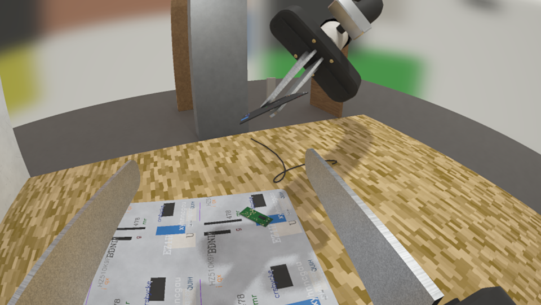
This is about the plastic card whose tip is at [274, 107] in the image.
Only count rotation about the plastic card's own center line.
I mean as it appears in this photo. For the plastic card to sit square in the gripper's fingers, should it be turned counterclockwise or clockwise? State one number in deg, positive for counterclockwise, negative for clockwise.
18.8

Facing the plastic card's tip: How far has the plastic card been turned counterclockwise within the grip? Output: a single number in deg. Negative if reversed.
-18.8

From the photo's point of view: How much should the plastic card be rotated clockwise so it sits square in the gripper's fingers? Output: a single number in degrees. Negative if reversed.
-18.8
